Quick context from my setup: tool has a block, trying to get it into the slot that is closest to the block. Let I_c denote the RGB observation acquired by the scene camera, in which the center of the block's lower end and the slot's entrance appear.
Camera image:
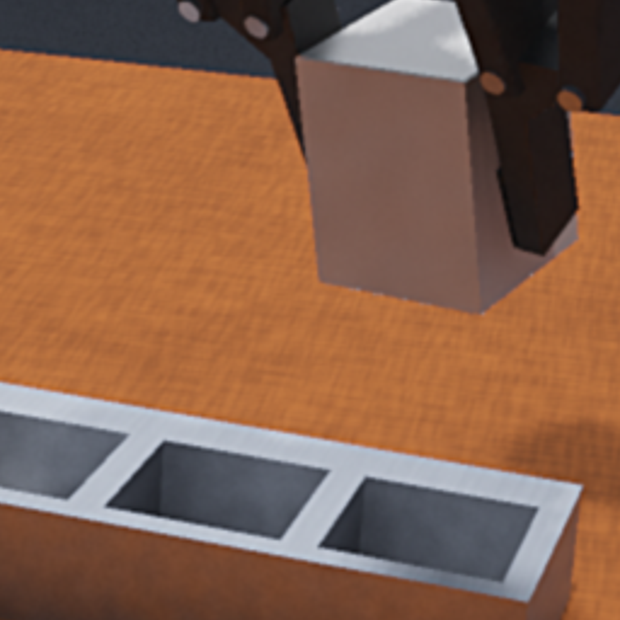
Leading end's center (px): (449, 262)
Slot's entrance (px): (431, 526)
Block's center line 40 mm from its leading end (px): (433, 63)
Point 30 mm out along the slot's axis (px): (444, 384)
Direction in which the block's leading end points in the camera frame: [0.10, 0.91, 0.40]
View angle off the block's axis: 66°
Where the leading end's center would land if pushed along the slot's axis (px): (425, 523)
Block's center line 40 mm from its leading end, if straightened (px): (468, 57)
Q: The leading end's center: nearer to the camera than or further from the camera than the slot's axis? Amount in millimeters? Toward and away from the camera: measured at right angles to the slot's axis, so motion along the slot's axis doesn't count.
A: Further, 2 mm
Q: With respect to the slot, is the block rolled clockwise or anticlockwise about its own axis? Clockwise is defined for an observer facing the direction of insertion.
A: Clockwise
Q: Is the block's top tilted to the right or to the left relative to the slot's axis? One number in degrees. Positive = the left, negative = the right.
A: 9
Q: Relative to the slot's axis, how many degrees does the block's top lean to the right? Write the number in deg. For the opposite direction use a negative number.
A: -9
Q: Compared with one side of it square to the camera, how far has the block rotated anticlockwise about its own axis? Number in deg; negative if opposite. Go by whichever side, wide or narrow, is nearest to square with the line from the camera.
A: -34
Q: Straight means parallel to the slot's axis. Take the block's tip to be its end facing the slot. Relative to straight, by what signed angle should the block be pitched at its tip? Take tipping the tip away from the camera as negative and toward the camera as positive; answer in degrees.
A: +6°
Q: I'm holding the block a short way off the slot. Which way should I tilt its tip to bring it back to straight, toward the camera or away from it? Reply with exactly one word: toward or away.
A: toward
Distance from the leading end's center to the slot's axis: 2 mm
